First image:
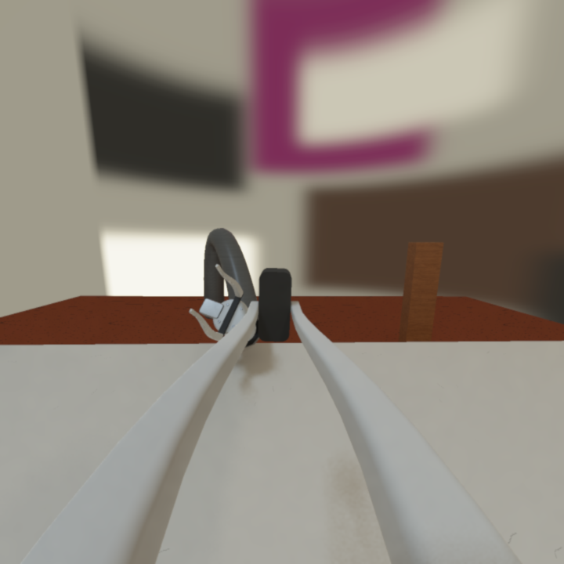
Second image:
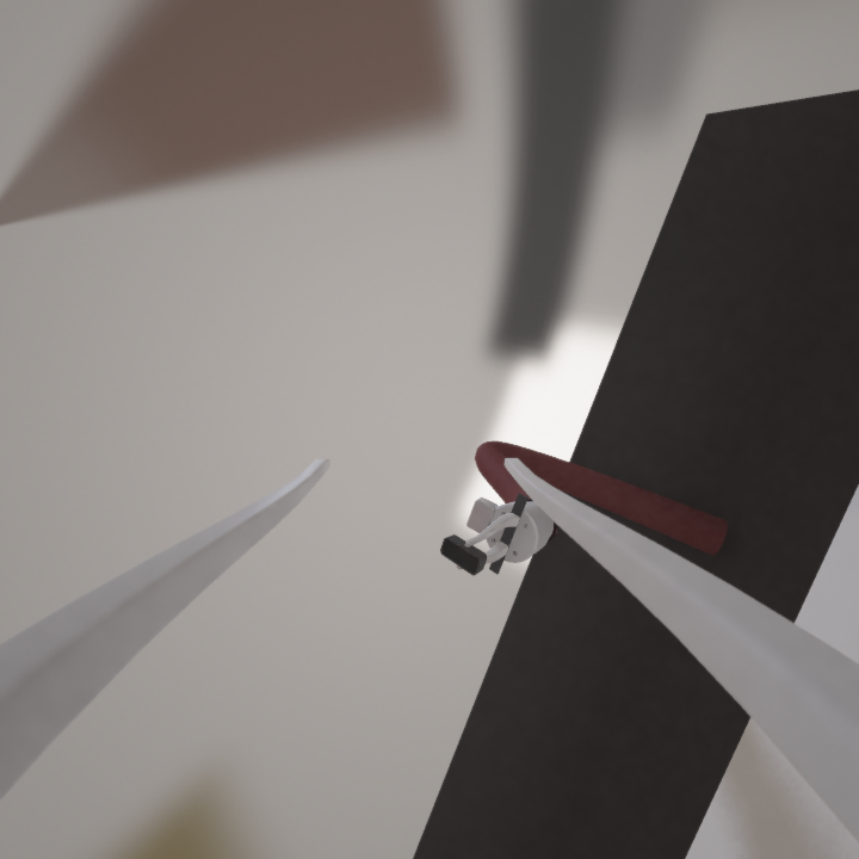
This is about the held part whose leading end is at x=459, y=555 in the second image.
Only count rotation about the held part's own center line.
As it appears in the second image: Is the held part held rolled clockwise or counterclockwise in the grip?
counterclockwise
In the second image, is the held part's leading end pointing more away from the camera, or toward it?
toward
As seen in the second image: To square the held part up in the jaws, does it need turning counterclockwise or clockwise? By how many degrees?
clockwise, 2°
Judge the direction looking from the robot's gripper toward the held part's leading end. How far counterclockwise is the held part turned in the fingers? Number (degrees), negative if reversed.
-2
